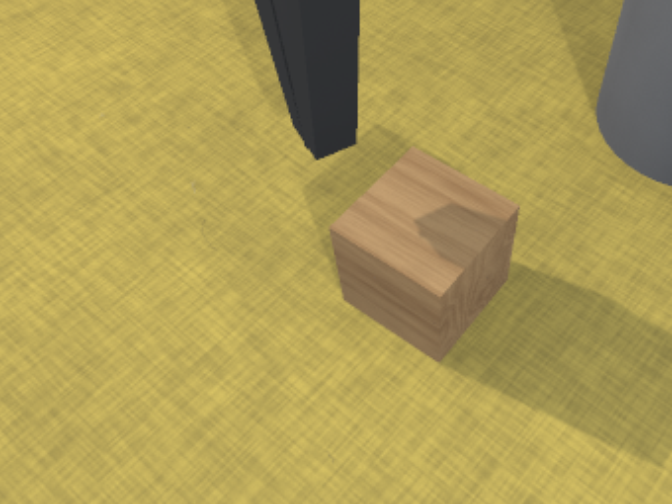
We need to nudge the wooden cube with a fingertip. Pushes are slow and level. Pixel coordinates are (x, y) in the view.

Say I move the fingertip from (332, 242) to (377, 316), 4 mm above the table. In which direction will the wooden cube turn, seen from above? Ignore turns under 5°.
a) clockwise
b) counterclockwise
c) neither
b
